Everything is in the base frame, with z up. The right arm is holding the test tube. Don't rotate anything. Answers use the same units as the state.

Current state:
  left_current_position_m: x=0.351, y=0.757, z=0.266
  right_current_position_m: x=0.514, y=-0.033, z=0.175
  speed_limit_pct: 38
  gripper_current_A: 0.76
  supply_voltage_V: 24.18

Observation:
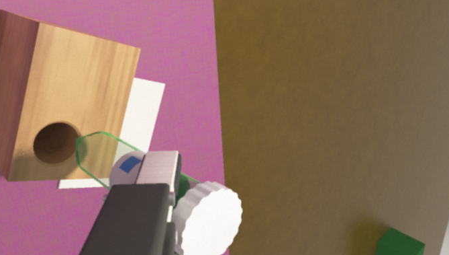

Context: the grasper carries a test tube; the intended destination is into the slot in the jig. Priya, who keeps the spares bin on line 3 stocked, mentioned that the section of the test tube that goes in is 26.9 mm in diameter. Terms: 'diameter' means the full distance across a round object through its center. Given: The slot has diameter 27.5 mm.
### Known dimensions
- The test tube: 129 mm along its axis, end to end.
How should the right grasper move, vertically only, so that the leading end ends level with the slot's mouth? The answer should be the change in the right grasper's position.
x=0.000, y=0.000, z=-0.003
